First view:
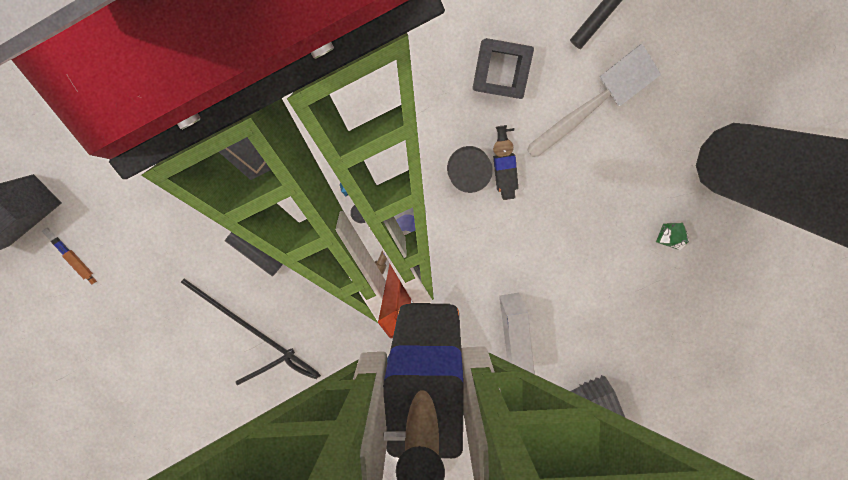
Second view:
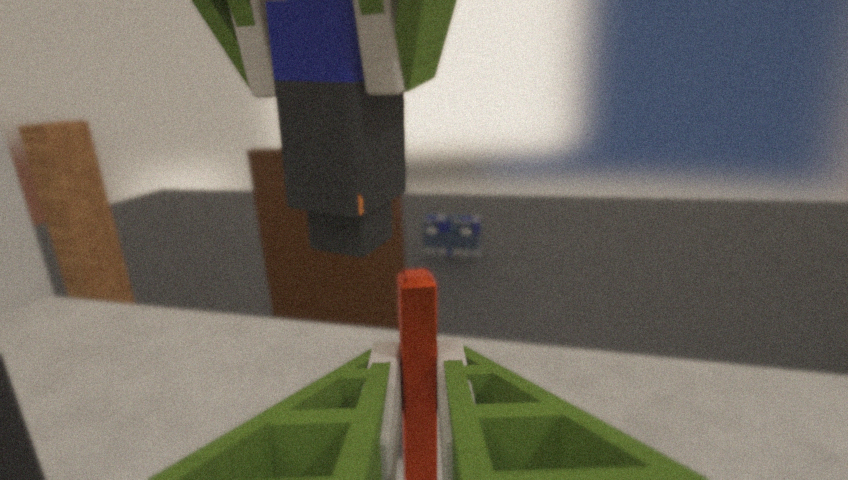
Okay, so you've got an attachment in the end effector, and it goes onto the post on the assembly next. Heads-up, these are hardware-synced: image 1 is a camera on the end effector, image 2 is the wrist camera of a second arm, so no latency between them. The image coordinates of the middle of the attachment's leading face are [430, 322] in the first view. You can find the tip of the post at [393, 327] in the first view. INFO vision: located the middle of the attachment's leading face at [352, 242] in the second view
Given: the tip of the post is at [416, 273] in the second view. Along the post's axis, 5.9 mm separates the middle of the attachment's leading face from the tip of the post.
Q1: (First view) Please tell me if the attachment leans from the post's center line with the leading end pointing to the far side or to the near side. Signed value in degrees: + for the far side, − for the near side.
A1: 2.4

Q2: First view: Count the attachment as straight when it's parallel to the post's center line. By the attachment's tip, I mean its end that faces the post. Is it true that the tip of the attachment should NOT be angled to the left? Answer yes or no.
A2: no

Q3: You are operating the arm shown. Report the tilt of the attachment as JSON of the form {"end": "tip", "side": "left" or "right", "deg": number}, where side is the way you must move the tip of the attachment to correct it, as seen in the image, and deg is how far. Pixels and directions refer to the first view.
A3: {"end": "tip", "side": "left", "deg": 2.0}

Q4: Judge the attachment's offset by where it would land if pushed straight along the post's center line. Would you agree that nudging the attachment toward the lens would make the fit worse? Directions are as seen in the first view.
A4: Yes

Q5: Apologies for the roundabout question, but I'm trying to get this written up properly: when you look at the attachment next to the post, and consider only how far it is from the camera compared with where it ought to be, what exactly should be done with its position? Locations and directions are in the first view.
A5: Move it farther from the camera

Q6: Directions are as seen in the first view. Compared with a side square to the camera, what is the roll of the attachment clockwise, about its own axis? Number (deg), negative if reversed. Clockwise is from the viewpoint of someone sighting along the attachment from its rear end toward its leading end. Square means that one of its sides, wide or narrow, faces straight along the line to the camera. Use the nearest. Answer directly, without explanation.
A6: -4.0

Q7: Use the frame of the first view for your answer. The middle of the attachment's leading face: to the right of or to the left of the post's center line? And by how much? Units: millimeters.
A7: right, 9.3 mm

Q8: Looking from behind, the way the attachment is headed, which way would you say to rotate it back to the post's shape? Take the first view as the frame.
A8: Counterclockwise.
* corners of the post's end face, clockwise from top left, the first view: [380, 325], [395, 316], [406, 329], [390, 338]
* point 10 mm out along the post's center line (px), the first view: [390, 348]
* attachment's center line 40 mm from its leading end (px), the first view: [423, 429]
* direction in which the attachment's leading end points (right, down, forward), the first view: [0.04, -0.30, 0.95]
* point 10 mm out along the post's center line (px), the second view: [415, 218]
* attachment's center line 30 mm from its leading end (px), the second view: [341, 56]
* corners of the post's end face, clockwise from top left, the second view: [401, 269], [427, 267], [432, 277], [404, 279]
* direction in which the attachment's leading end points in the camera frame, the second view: [0.00, 0.93, 0.36]
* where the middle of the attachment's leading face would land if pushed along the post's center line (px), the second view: [354, 274]
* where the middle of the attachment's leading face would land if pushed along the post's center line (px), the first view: [430, 310]

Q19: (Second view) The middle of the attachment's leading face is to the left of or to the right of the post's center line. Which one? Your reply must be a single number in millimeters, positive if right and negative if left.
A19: -10.9

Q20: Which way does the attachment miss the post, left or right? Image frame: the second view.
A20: left
